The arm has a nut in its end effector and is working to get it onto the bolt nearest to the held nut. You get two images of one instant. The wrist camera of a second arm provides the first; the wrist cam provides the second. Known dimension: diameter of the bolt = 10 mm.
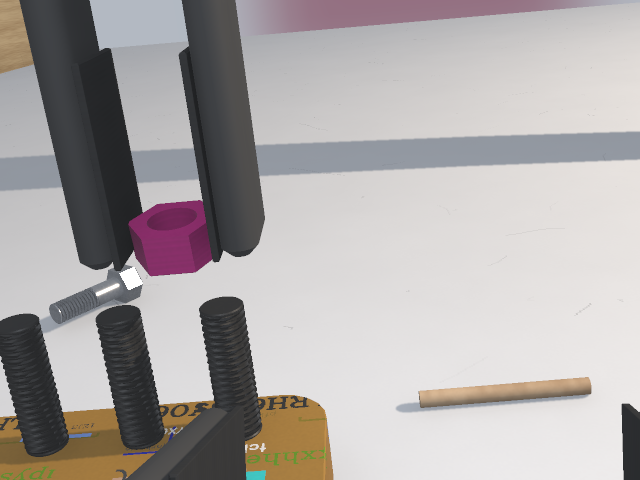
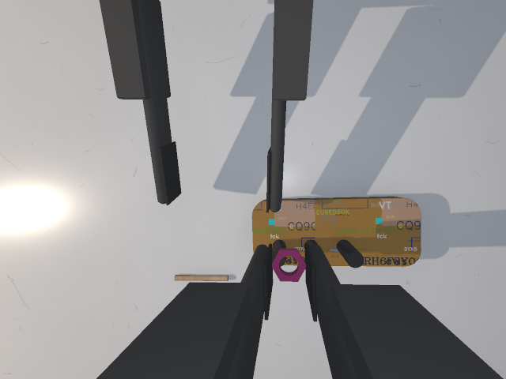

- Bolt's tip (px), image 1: [221, 305]
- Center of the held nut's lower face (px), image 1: [179, 255]
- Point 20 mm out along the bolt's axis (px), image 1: [206, 217]
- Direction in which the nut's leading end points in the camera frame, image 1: [0.10, 0.88, 0.46]
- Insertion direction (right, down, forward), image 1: [0.10, 0.93, 0.34]
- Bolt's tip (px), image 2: [277, 259]
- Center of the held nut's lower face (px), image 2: [288, 262]
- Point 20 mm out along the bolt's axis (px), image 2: [276, 271]
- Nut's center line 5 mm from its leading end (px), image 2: [288, 264]
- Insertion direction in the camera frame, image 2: [0.13, -0.04, 0.99]
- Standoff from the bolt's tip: 13 mm
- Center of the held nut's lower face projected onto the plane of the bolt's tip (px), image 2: [288, 255]
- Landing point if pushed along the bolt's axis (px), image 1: [189, 312]
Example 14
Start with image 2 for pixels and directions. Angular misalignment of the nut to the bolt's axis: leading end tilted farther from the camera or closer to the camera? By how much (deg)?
Farther, 8°
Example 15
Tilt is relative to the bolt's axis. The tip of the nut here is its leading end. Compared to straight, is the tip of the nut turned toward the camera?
No
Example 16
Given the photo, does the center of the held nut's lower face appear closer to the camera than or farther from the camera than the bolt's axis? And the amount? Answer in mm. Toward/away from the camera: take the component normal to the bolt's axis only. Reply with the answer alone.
Closer, 3 mm
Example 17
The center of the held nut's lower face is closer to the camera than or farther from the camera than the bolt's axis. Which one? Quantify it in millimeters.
Closer, 3 mm
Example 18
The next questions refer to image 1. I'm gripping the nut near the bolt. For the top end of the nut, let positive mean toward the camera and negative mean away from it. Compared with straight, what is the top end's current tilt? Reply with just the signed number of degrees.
8
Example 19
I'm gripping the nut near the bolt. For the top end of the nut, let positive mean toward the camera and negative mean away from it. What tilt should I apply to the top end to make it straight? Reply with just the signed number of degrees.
-8
